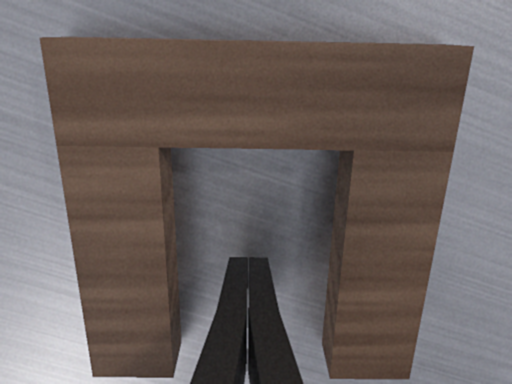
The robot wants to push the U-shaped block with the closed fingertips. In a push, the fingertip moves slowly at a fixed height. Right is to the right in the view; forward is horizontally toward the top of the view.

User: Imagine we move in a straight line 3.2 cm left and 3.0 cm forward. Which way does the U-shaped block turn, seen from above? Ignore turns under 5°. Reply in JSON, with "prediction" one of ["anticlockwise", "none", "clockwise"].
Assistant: {"prediction": "clockwise"}

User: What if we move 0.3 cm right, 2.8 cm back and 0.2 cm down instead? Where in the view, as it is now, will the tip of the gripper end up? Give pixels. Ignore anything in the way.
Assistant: (258, 366)
